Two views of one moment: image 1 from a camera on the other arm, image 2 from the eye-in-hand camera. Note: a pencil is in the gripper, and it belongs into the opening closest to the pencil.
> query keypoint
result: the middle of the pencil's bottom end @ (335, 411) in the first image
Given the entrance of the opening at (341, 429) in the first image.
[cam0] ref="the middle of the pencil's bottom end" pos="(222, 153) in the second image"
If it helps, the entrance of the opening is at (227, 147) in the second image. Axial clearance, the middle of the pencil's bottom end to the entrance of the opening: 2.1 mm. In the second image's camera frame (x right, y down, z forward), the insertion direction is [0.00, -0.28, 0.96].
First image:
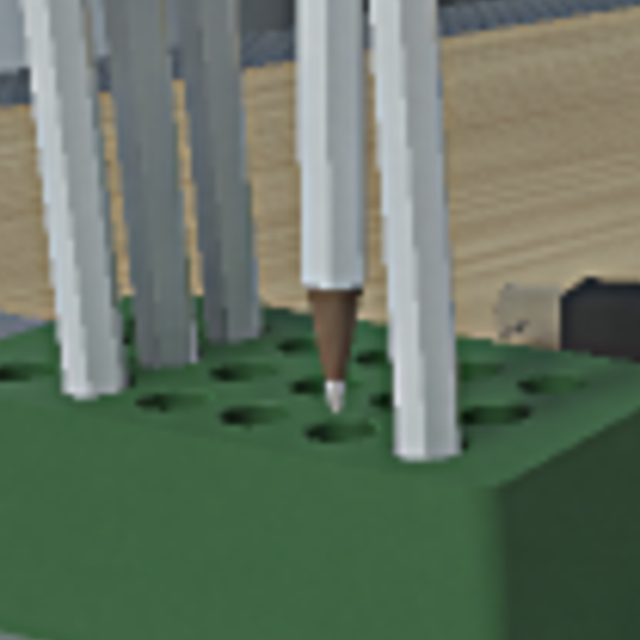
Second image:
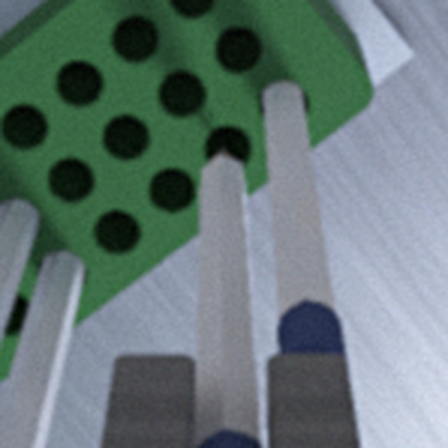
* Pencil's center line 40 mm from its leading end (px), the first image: (332, 103)
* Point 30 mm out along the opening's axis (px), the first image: (324, 201)
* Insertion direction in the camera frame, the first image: [0.01, 0.95, 0.30]
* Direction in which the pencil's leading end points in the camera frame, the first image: [-0.05, 0.96, 0.28]
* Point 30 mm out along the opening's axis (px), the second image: (226, 200)
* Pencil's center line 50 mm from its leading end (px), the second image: (224, 231)
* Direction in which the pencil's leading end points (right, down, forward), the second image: [-0.01, -0.22, 0.98]
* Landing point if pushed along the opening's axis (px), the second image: (222, 149)
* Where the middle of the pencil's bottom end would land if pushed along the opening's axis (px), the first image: (337, 427)
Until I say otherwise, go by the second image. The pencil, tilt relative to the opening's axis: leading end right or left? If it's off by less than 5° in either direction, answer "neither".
neither
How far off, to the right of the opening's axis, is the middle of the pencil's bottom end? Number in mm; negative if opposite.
-0.9
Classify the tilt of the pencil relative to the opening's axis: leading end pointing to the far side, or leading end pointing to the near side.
Far side
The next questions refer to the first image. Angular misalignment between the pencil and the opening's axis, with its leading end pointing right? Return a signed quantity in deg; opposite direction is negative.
-3
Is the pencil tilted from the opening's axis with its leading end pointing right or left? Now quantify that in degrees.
Left, 3°
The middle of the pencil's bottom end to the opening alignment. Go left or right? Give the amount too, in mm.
Right, 0.5 mm
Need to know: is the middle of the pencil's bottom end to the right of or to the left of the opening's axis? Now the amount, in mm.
Left, 0.5 mm
